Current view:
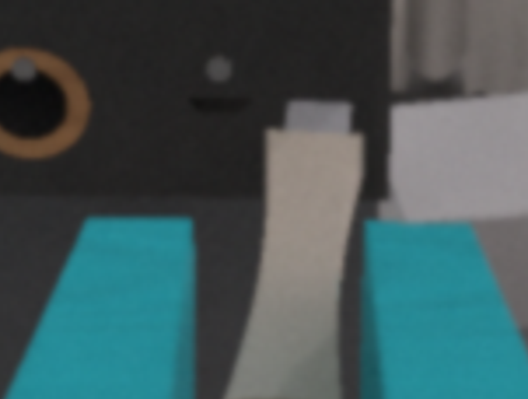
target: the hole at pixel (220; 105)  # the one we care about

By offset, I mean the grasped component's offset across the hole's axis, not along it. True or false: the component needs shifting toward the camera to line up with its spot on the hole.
False

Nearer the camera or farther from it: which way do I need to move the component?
Farther from it.

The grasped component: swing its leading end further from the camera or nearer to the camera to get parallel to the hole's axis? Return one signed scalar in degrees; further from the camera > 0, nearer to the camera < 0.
6

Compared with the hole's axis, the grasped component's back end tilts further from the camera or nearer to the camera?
further

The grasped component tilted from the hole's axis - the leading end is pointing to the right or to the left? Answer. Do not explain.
right

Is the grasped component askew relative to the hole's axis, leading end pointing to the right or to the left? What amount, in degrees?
3° right

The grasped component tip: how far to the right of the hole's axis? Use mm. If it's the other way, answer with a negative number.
8.3
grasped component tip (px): (319, 108)
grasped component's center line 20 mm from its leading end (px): (300, 277)
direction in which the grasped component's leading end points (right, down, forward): [0.09, -0.43, 0.90]
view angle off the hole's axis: 30°
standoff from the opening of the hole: 4.1 mm
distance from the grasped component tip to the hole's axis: 8.8 mm
